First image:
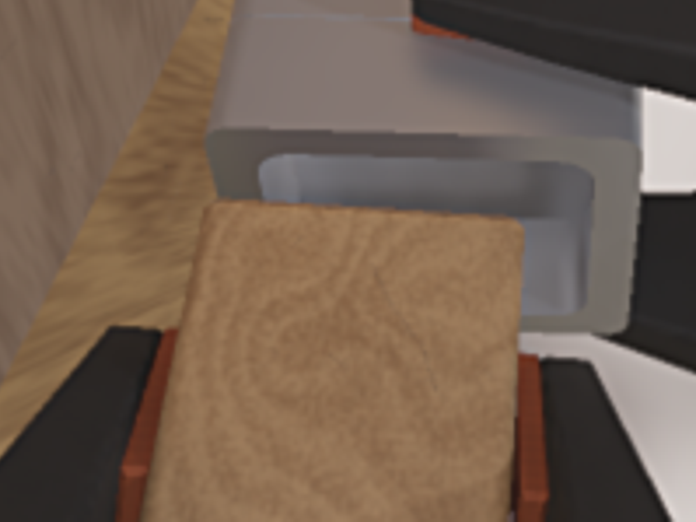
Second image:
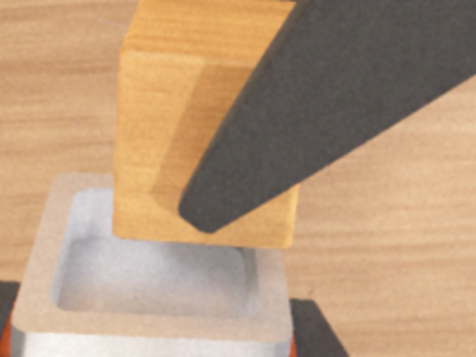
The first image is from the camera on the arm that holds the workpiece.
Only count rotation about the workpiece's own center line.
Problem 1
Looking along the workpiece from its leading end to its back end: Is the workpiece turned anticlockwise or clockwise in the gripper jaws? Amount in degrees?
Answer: Clockwise, 3°
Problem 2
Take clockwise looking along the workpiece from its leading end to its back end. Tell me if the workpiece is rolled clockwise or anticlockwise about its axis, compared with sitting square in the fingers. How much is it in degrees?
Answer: Clockwise, 3°
